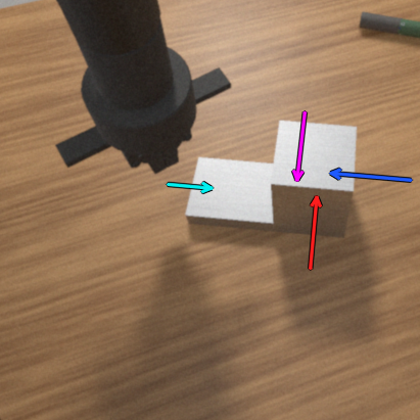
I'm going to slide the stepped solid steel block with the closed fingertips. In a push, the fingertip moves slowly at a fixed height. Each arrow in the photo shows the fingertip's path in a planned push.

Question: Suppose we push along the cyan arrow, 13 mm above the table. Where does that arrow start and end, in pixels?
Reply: From [168, 184] to [211, 188]

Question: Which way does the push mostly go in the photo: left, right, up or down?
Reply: right

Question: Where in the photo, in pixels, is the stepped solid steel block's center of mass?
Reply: [297, 184]

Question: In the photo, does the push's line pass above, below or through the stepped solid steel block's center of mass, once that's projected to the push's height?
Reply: Through it

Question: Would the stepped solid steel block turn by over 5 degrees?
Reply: No.
